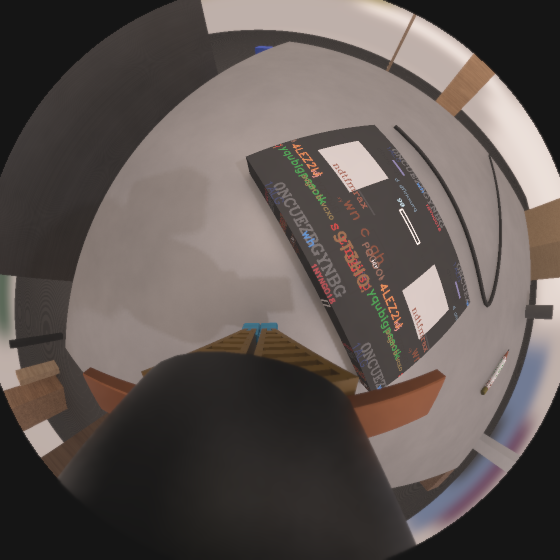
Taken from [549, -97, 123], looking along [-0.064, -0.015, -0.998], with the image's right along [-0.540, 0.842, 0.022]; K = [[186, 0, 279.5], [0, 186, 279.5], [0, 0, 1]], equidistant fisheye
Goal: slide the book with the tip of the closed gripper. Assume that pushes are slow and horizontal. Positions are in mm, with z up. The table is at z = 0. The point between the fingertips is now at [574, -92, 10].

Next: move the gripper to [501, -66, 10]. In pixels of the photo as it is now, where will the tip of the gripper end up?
[355, 254]

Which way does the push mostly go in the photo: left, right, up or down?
right

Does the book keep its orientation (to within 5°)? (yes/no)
yes

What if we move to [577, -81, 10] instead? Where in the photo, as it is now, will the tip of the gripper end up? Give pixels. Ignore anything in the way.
[274, 343]

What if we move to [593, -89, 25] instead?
[245, 366]

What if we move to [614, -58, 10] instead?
[272, 401]

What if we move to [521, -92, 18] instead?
[308, 256]

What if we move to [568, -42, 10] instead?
[331, 360]
